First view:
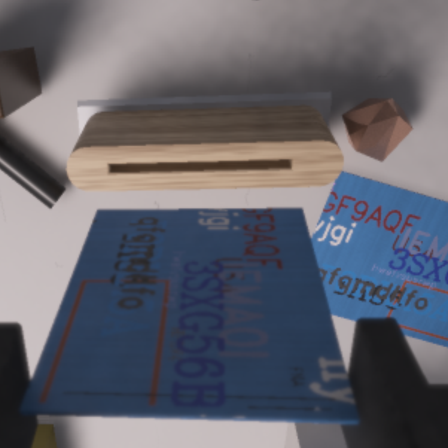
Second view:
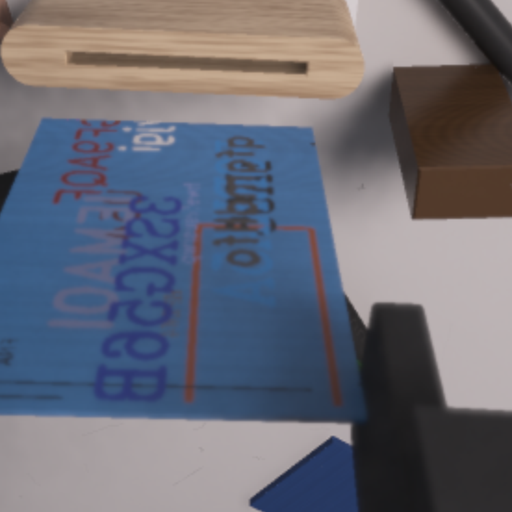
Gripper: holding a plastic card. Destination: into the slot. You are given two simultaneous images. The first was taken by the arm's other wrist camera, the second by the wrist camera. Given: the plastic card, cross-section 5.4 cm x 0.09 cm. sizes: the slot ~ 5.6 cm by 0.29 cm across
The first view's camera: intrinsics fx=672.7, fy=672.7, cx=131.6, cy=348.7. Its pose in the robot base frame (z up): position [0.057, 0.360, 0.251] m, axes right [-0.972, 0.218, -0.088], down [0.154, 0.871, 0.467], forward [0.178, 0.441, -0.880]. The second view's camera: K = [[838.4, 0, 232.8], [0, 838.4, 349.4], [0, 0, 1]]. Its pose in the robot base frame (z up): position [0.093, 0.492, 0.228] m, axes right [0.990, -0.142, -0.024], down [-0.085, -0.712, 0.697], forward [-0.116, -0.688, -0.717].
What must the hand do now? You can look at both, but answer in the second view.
It's lined up and straight, so push it straight in.
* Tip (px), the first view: (198, 209)
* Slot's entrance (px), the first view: (199, 166)
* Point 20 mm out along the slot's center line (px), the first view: (199, 190)
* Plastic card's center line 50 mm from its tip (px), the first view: (191, 304)
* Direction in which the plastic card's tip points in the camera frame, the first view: [0.11, -0.56, 0.82]
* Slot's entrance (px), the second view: (186, 63)
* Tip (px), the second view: (177, 124)
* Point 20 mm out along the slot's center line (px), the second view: (180, 96)
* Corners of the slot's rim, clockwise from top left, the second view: (65, 52), (307, 62), (306, 75), (66, 64)
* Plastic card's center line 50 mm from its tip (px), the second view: (162, 257)
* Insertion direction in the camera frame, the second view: [0.02, -0.62, 0.79]
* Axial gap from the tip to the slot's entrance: 34.5 mm
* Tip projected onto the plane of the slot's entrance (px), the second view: (188, 64)
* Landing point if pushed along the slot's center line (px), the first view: (198, 166)
